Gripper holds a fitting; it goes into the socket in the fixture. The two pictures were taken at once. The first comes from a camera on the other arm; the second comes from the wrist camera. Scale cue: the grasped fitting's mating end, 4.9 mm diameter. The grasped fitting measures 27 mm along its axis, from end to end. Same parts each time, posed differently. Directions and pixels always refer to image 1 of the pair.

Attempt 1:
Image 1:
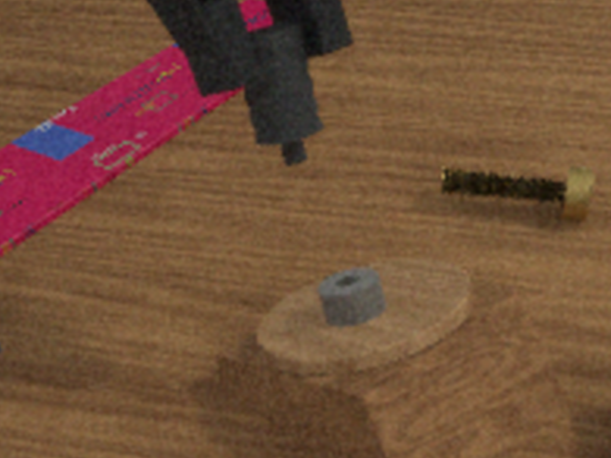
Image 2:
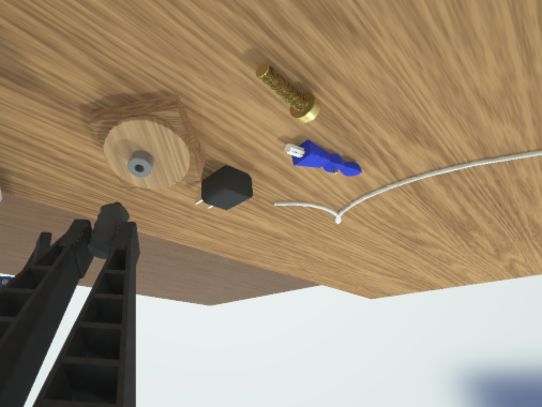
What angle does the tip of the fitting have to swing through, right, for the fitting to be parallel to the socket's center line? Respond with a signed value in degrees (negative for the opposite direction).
+2
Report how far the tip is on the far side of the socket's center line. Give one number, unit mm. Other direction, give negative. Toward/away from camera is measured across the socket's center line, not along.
-1.7
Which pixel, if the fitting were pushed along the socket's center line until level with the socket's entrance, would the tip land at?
(332, 288)

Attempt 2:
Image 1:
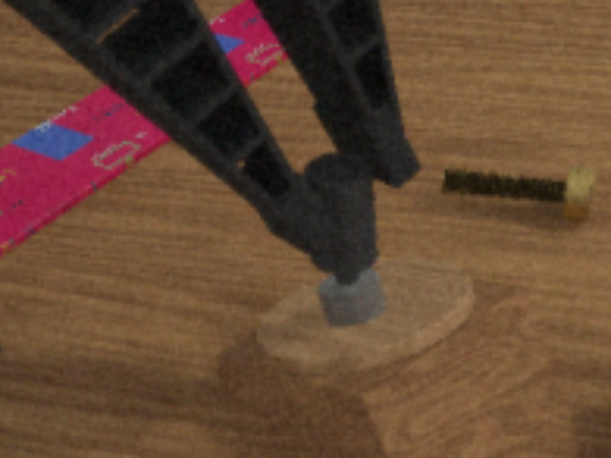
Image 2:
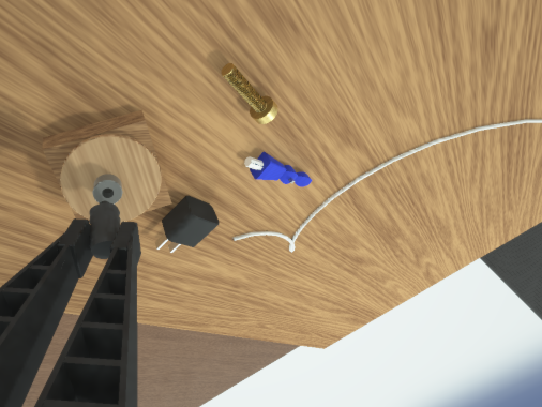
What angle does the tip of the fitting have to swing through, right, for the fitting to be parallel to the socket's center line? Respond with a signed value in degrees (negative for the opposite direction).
+9
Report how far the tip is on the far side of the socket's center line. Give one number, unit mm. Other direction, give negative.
-4.9
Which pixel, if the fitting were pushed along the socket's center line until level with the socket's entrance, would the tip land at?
(349, 288)

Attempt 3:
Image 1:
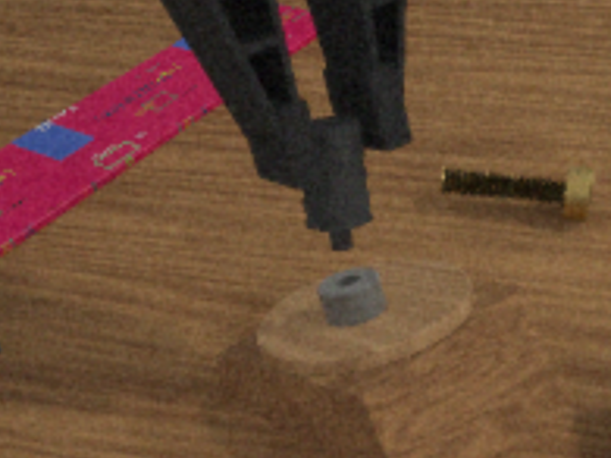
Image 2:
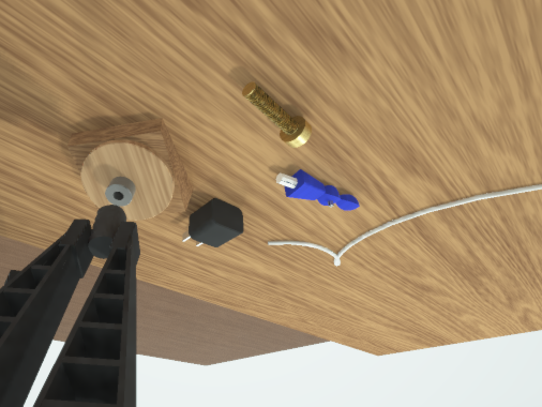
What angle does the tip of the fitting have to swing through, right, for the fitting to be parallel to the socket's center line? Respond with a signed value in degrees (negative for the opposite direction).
+8
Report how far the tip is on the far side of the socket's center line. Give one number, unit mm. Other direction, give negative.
-2.1
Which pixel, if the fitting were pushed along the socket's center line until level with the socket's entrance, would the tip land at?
(352, 283)
